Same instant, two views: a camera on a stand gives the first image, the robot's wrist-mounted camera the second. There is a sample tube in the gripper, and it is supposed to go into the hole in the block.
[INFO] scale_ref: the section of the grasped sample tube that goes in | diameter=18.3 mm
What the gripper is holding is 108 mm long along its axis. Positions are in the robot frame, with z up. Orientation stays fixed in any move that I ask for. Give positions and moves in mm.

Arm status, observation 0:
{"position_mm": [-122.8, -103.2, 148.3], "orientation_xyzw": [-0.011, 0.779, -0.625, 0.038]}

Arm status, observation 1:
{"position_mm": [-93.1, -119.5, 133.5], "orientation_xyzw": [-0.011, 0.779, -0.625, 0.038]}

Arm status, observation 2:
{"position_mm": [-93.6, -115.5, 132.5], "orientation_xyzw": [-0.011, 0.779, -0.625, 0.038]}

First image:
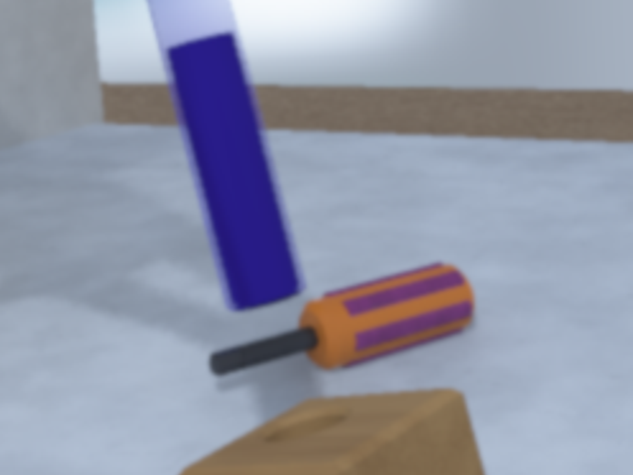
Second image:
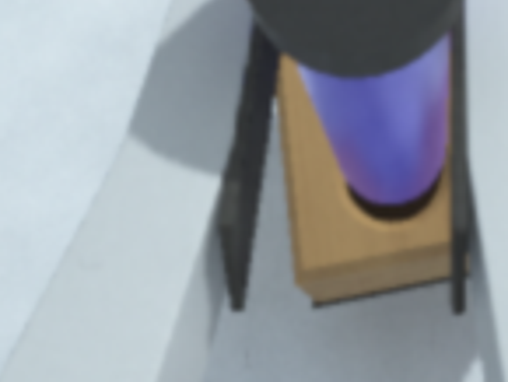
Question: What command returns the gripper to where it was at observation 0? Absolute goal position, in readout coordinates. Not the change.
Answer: [-122.8, -103.2, 148.3]

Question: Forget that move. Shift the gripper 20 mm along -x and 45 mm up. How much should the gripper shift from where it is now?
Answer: [-20.0, 0.0, 45.0]
